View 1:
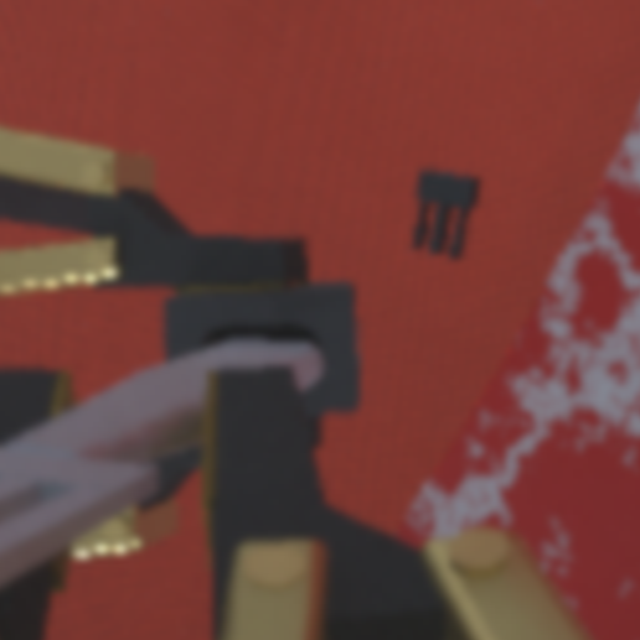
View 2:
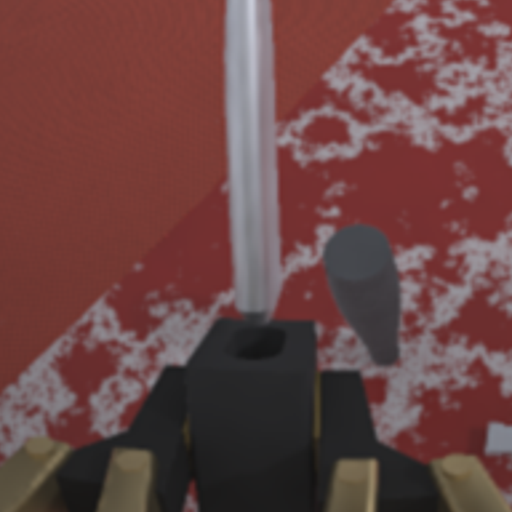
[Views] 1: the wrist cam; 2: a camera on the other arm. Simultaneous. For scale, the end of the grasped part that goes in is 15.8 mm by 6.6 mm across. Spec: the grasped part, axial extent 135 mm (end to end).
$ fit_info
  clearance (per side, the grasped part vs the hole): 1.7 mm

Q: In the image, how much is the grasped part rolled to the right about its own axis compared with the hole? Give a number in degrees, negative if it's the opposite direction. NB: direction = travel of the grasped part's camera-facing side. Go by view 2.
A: -4
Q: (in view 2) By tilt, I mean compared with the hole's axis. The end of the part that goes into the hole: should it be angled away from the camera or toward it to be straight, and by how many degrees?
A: Toward the camera, 6°
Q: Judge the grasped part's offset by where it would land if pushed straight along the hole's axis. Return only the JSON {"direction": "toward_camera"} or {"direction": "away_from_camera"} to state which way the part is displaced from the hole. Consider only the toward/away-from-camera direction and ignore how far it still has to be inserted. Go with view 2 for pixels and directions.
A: {"direction": "away_from_camera"}
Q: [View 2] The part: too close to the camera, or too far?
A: Too far
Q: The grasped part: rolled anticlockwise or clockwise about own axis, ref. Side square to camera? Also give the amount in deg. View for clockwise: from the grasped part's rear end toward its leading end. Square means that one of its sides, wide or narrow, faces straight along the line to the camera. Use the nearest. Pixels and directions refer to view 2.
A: 12° clockwise
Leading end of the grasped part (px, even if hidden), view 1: (274,361)
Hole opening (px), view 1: (259,356)
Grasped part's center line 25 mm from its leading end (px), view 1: (238,378)
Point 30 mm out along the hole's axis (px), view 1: (240,376)
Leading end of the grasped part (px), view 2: (260,315)
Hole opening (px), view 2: (257,341)
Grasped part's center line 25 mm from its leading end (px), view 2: (253,185)
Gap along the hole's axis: 4.4 mm
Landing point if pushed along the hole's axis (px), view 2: (261,337)
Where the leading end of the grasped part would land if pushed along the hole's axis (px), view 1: (276,358)
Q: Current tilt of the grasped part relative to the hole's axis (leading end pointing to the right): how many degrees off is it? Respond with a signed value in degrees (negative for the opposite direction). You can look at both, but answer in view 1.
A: 6
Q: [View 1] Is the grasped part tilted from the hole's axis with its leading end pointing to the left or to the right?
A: Right
